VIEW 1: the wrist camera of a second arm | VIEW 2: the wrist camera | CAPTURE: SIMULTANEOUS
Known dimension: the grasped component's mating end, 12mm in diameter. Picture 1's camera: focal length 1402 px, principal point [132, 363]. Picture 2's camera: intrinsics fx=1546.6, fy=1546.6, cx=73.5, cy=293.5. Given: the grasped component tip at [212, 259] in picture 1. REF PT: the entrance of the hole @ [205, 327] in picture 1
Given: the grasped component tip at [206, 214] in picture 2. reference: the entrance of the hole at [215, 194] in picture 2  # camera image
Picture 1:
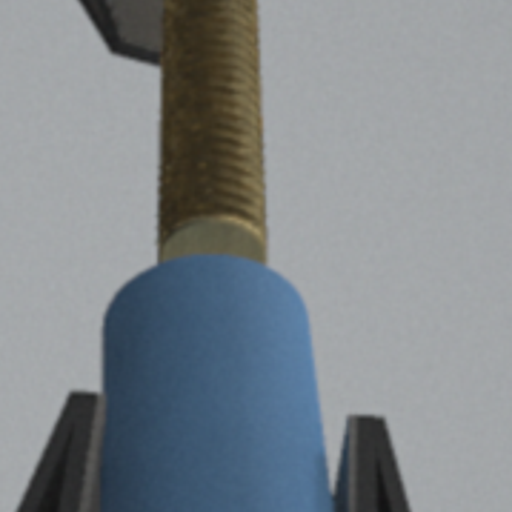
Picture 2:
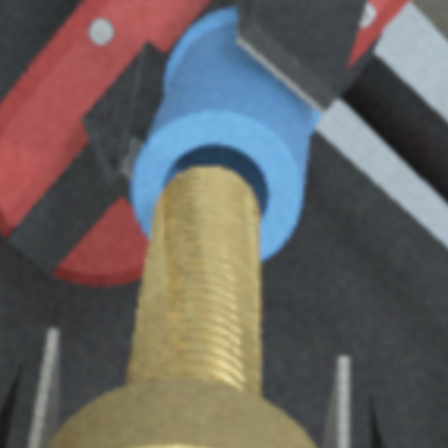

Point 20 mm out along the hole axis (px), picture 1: [197, 194]
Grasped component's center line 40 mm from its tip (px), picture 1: [210, 22]
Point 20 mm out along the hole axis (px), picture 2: [198, 257]
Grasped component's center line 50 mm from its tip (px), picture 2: [189, 431]
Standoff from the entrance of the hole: 10.9 mm
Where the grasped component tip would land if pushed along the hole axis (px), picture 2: [215, 182]
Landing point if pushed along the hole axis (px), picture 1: [217, 334]
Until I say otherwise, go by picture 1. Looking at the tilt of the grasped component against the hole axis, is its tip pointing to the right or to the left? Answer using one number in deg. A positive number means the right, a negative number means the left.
-2
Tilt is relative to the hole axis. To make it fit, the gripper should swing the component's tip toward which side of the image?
Right
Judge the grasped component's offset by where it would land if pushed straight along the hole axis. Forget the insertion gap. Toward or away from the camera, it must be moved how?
Toward the camera
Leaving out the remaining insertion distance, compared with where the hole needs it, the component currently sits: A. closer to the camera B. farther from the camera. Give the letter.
B
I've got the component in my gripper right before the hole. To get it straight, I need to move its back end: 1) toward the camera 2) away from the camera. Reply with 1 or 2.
2
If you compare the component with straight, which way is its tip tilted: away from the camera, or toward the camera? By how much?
Away from the camera, 3 degrees
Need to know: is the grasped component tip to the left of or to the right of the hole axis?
Right
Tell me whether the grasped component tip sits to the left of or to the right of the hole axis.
Right
